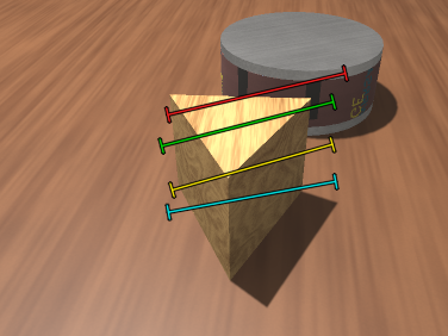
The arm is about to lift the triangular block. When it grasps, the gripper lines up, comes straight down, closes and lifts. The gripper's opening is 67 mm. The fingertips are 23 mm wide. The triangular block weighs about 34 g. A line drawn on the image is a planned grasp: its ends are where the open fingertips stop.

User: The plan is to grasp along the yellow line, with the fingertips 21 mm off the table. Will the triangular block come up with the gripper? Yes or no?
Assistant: Yes
